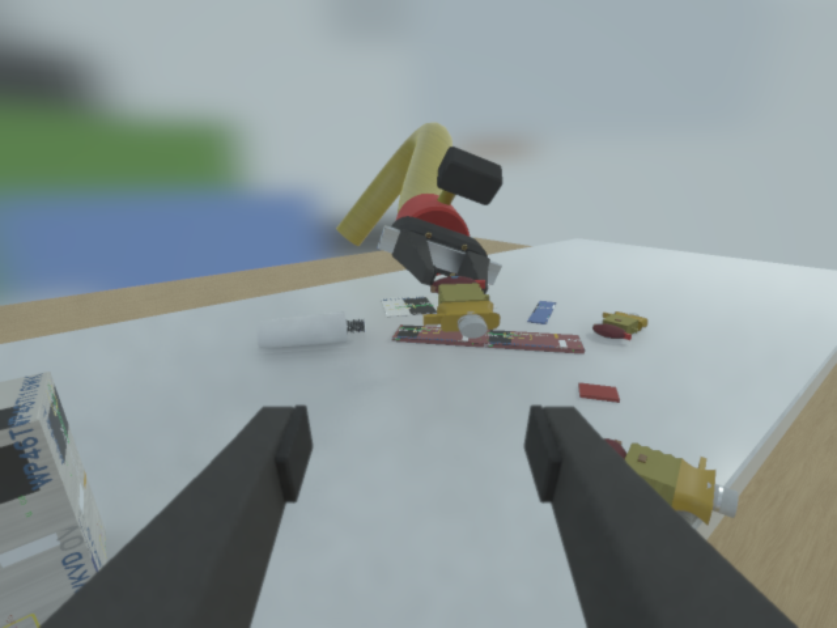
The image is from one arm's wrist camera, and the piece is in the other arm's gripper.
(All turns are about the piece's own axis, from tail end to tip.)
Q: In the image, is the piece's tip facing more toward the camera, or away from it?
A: Toward
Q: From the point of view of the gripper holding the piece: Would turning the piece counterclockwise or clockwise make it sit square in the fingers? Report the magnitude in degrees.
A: Counterclockwise, 20°
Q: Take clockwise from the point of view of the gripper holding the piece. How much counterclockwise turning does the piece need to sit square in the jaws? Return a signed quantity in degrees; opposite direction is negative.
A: +20
